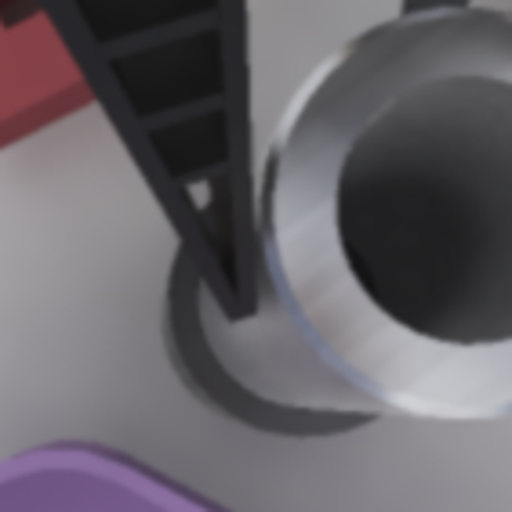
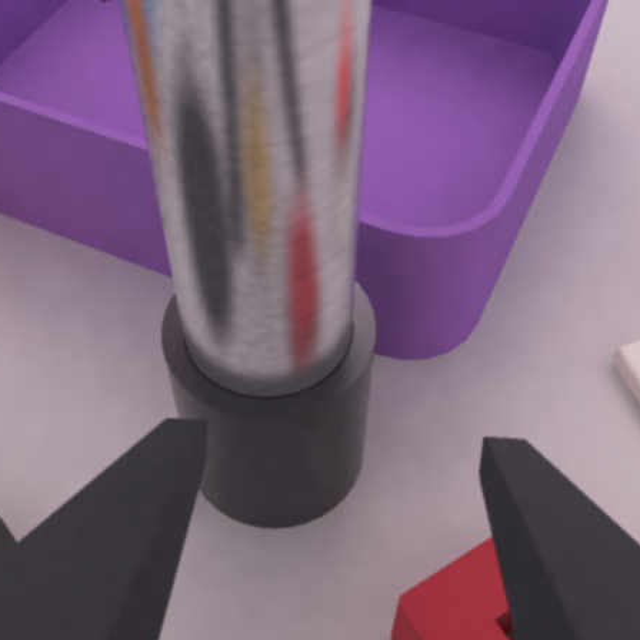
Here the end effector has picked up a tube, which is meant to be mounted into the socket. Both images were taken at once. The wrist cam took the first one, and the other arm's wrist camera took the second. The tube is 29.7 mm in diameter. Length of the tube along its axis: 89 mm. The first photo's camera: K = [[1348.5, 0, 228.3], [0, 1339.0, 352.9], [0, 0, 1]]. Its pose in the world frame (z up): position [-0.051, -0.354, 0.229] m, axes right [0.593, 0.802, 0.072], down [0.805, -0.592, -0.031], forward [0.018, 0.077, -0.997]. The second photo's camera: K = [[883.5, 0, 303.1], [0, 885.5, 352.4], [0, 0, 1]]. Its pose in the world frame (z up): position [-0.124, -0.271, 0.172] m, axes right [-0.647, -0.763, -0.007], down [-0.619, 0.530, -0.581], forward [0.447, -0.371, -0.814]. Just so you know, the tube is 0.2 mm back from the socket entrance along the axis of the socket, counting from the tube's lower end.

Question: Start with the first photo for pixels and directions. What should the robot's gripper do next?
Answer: It's lined up and straight, so push it straight in.
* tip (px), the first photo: (307, 299)
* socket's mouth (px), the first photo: (307, 298)
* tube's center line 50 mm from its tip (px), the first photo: (372, 263)
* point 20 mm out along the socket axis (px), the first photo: (328, 287)
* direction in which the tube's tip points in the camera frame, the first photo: [-0.07, 0.03, 1.00]
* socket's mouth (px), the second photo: (268, 326)
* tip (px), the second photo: (268, 325)
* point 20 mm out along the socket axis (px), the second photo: (263, 250)
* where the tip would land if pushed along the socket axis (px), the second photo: (268, 326)
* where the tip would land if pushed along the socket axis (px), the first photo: (307, 299)
